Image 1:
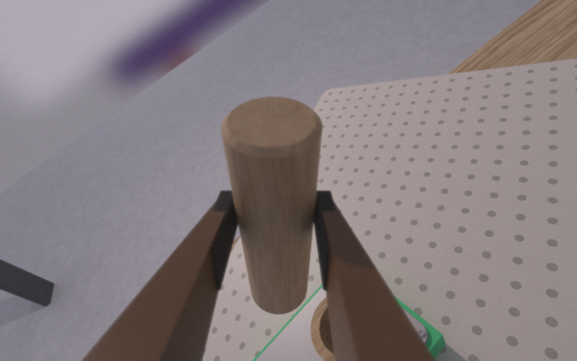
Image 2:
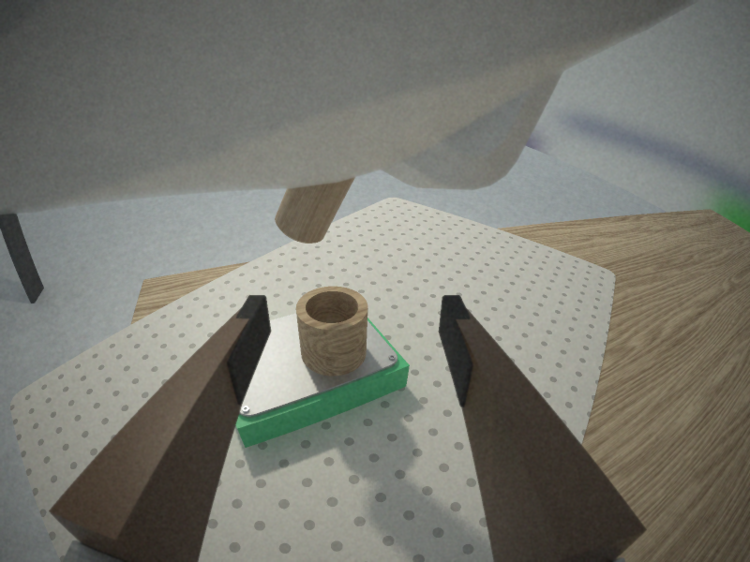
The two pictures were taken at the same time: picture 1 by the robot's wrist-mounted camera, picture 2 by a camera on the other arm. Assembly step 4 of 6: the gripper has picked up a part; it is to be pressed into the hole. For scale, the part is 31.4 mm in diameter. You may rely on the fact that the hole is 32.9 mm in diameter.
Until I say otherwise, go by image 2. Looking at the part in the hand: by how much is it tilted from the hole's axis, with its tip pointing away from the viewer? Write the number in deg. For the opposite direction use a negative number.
+7
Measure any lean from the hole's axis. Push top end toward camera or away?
away
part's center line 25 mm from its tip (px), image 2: (315, 193)
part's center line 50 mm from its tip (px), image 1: (276, 234)
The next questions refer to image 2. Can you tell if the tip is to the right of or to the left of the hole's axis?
left
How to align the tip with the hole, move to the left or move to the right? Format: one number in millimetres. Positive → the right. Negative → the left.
+17.7
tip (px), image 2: (298, 228)
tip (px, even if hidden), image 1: (279, 287)
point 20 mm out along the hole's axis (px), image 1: (333, 315)
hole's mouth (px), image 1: (344, 326)
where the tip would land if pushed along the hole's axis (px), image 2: (303, 293)
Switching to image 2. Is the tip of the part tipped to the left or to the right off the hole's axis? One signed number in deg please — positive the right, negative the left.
-24
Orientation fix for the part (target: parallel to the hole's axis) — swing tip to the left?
no
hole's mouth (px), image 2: (331, 306)
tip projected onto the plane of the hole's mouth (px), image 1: (310, 315)
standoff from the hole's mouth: 46.0 mm
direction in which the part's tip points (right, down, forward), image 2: [-0.46, 0.72, 0.52]
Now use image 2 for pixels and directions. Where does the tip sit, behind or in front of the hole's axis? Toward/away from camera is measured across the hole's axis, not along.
behind
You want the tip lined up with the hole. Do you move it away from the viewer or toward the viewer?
toward
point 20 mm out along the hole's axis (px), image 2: (331, 279)
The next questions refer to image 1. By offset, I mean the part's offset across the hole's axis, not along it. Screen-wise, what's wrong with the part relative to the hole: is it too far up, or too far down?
It's too far up on the screen.
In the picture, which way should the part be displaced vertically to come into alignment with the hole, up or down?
Down
